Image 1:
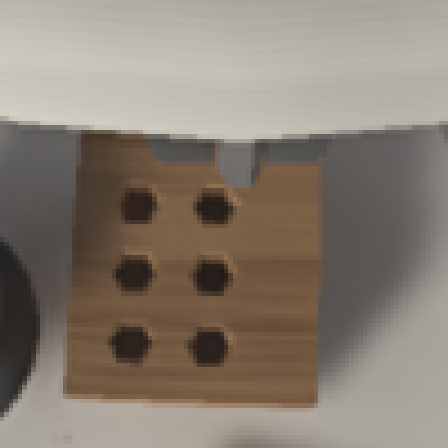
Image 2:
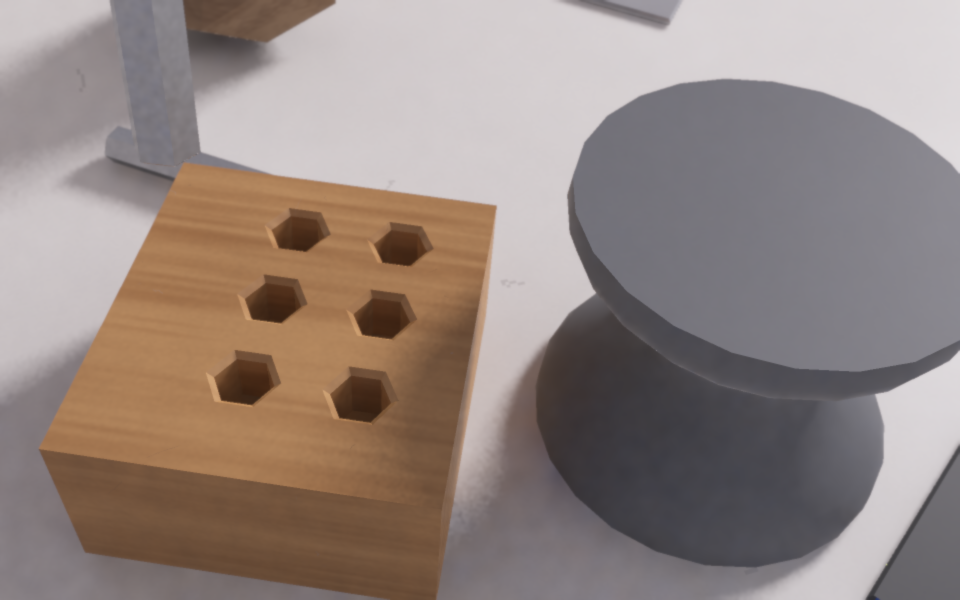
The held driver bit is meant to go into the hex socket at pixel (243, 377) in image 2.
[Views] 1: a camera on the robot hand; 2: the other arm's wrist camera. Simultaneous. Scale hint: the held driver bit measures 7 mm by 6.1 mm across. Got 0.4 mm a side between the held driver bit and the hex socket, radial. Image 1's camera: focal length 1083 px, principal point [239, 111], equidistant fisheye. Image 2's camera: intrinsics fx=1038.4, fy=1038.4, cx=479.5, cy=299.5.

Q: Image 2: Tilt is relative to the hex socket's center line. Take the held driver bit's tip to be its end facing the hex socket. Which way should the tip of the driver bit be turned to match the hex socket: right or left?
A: Right
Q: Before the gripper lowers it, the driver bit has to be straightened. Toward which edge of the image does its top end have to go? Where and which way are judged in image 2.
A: Left
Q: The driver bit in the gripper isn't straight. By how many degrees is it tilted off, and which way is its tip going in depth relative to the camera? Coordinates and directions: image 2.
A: 6°, tip toward the camera
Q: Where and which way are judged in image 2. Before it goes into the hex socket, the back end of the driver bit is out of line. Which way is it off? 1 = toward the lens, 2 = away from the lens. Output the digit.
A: 2
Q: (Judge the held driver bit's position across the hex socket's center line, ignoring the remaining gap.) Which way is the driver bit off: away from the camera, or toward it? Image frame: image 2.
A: away
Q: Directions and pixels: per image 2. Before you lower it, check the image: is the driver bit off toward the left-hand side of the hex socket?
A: Yes
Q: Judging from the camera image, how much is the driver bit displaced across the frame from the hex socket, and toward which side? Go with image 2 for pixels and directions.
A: 3.5 mm toward the left
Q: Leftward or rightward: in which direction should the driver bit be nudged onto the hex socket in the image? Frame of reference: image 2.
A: Rightward
